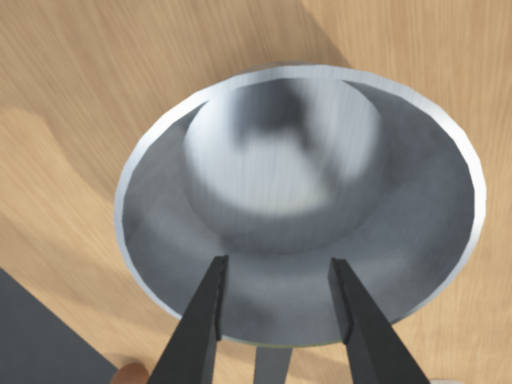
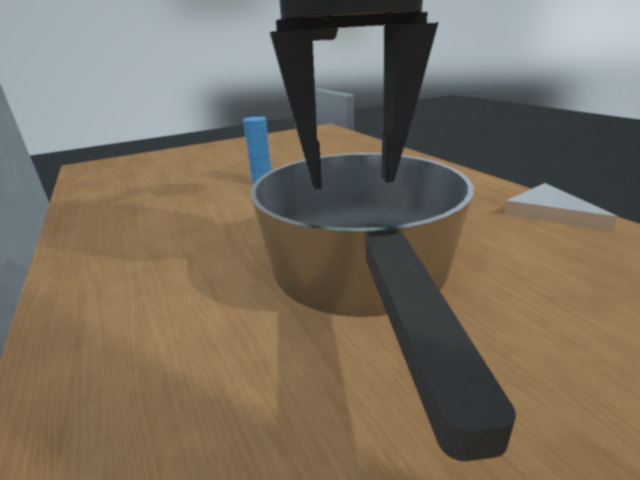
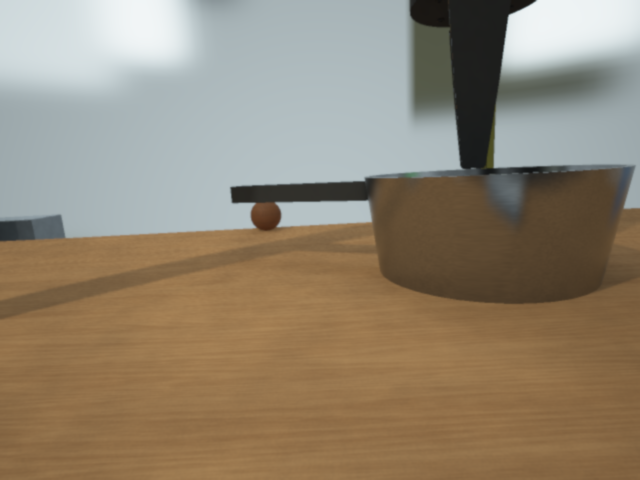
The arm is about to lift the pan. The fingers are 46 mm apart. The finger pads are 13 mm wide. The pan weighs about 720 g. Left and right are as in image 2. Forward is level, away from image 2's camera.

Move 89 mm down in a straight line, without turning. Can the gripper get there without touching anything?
No.
